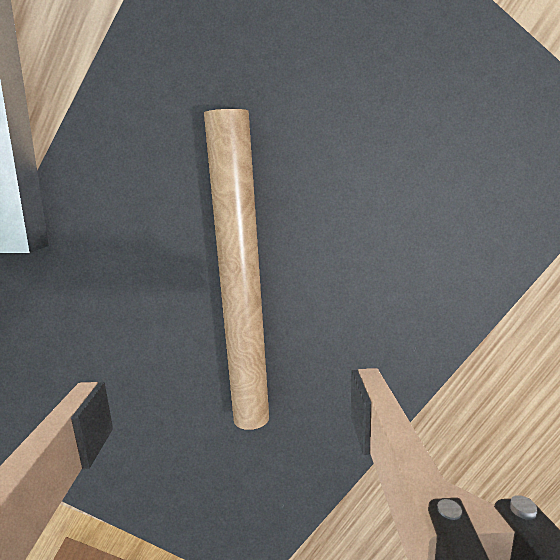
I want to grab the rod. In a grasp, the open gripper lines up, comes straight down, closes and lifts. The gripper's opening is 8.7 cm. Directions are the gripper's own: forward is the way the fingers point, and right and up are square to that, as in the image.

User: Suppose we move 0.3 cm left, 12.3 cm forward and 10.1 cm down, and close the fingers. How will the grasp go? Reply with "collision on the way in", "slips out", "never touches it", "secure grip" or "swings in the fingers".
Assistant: secure grip
